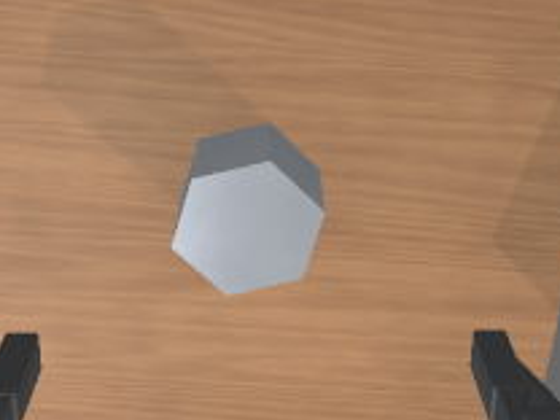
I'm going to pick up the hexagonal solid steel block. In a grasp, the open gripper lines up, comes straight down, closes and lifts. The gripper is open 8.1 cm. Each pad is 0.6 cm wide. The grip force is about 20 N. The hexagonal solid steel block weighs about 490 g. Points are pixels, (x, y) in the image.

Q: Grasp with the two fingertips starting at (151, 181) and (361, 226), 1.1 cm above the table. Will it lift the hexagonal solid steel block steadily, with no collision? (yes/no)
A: yes
